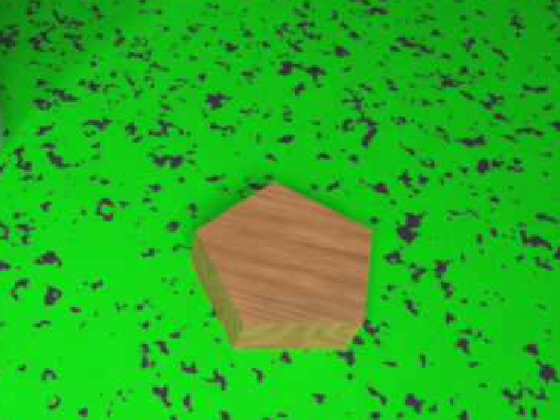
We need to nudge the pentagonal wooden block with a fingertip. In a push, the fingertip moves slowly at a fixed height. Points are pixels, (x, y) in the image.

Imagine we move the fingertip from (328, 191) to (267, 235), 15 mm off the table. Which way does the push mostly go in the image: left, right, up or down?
left

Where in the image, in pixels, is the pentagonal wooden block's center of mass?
(282, 269)

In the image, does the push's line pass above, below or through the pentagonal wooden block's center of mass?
Above it

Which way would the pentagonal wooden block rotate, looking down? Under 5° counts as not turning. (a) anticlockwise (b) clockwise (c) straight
a
